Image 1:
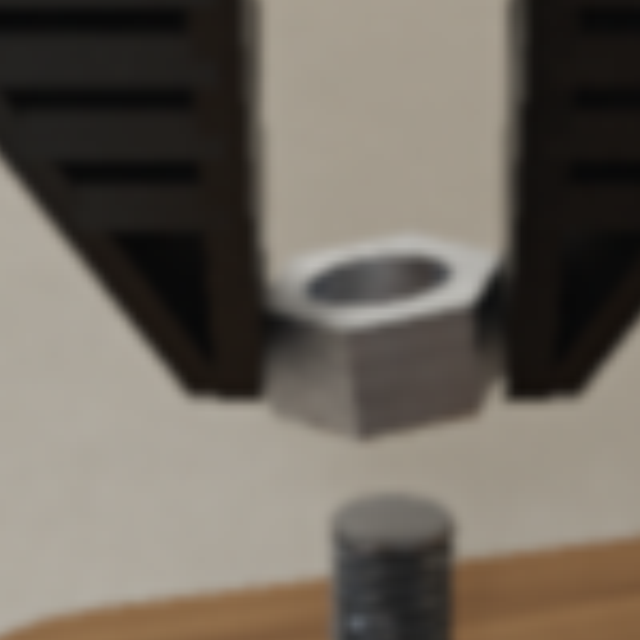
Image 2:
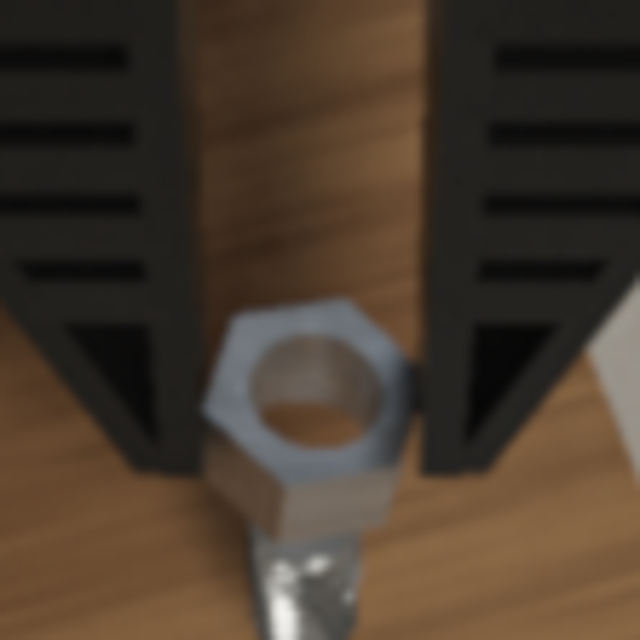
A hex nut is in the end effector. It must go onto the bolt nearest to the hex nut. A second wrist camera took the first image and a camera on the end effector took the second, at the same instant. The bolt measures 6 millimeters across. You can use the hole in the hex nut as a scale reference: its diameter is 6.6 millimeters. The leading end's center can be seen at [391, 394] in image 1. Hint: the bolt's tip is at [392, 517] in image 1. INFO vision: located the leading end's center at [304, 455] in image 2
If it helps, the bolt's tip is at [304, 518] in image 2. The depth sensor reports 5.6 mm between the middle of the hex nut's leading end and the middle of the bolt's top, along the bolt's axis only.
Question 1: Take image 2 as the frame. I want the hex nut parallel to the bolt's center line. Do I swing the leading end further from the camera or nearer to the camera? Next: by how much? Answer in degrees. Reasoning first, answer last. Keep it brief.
Leading end at [304, 455]
10 mm back along its center line: [327, 325]
If it were straight, that would be at [304, 325]
The difference has a component of 1.0 px further from the camera
At about 18.42 px/mm, that's 1.0 / 18.42 = 0.1 mm
Its tail end leans asin(0.1 / 10) = 1° that way, so its leading end points nearer to the camera
Answer: further, 1°
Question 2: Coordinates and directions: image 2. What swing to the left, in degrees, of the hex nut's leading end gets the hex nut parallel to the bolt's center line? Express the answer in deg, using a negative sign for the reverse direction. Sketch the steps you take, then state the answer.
Leading end at [304, 455]
10 mm back along its center line: [327, 325]
If it were straight, that would be at [304, 325]
The difference has a component of 23.5 px to the right
At about 21.63 px/mm, that's 23.5 / 21.63 = 1.1 mm
Its tail end leans asin(1.1 / 10) = 6° that way, so its leading end points to the left
Answer: -6
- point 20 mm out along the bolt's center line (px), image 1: [393, 56]
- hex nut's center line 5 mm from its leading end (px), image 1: [378, 282]
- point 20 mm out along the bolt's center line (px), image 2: [302, 258]
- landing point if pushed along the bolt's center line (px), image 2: [305, 521]
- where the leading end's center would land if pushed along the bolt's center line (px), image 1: [390, 515]
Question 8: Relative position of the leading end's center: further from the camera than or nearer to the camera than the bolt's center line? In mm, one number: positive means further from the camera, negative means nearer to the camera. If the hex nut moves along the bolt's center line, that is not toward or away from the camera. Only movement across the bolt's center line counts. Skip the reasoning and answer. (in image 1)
0.2
